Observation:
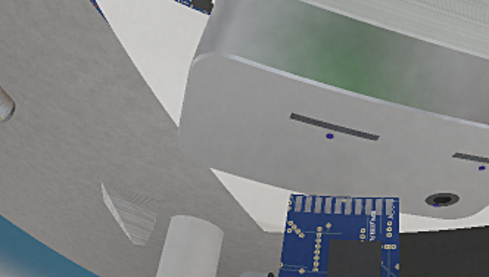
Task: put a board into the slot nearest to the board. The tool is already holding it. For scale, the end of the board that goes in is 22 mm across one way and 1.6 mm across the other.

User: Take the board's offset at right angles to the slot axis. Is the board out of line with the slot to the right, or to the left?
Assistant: right

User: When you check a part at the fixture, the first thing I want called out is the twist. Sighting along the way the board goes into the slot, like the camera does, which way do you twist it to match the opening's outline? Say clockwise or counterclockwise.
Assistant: clockwise

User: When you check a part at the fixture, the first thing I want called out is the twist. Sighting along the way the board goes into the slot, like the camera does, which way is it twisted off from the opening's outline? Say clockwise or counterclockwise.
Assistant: counterclockwise

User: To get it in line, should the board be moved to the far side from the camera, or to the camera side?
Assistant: To the far side from the camera, 10 mm.
